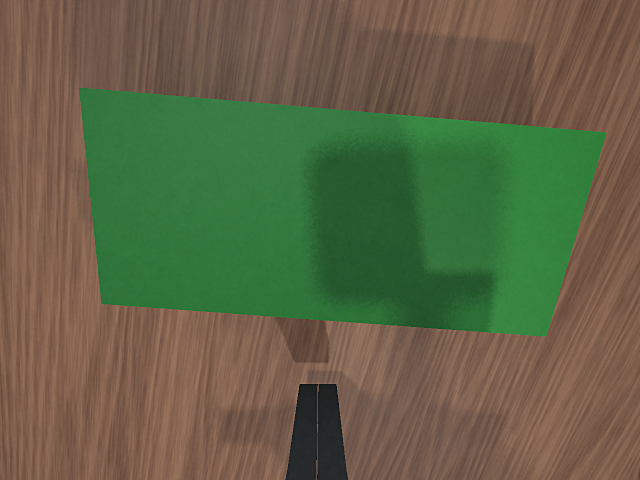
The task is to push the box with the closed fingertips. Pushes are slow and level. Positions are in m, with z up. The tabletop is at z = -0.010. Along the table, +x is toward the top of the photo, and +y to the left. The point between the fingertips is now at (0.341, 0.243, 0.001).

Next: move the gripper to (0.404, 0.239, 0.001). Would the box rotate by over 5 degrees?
No

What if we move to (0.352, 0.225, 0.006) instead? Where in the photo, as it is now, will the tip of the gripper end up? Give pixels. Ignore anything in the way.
(374, 375)

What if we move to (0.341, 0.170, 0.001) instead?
(525, 393)

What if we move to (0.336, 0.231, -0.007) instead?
(349, 388)
